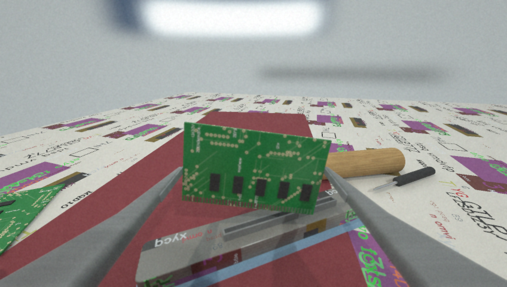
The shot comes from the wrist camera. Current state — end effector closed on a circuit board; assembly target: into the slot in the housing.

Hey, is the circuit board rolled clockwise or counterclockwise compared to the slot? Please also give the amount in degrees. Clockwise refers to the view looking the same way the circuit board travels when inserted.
clockwise, 21 degrees
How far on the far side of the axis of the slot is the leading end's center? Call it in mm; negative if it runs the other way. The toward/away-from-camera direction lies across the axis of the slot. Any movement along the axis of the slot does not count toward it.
-10.7
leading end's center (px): x=248, y=207
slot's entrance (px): x=284, y=213
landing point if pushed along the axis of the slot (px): x=249, y=223
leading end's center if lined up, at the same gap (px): x=284, y=197
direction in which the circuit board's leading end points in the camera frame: [-0.13, 0.95, 0.27]
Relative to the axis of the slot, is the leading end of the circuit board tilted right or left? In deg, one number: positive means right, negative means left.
-9
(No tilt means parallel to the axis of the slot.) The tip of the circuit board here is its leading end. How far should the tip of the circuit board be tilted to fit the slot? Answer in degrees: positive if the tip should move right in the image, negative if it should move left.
+9°
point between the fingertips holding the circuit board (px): x=253, y=169
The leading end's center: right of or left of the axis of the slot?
left
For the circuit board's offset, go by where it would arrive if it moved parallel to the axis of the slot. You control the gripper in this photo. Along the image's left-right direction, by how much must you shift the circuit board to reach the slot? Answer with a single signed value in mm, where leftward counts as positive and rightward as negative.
-24.0 mm
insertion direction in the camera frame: [0.04, 0.94, 0.33]
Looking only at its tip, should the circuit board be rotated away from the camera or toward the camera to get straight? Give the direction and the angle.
Away from the camera, 4°
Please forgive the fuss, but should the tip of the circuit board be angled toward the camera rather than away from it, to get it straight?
No
